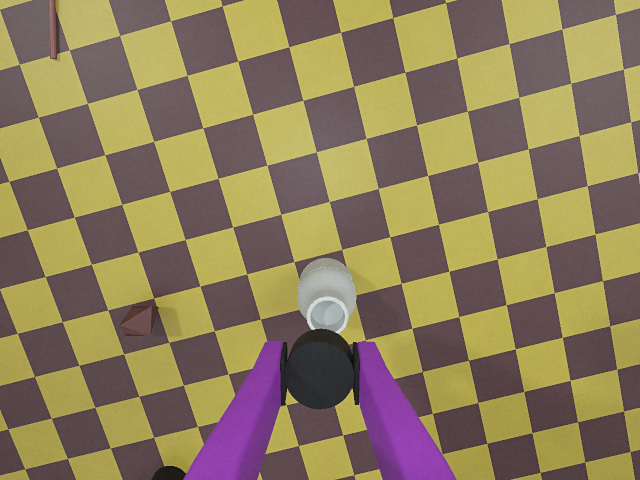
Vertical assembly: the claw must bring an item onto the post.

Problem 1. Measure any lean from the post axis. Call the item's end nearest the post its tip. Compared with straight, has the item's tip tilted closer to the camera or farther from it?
Farther from the camera.
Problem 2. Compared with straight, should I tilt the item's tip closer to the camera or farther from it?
Closer to the camera.
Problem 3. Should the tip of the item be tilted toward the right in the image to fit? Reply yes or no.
no
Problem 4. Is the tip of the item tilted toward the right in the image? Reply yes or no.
yes
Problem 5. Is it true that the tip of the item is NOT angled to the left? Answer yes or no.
yes
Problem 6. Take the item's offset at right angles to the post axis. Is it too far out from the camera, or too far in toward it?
Too far out from the camera, 2 mm.
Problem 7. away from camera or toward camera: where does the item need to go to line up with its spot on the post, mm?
toward camera, 2 mm
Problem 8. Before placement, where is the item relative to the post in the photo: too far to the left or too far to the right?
It's too far to the left.
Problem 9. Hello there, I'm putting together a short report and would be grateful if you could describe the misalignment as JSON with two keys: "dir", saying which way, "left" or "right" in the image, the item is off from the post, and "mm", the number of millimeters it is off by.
{"dir": "left", "mm": 3}
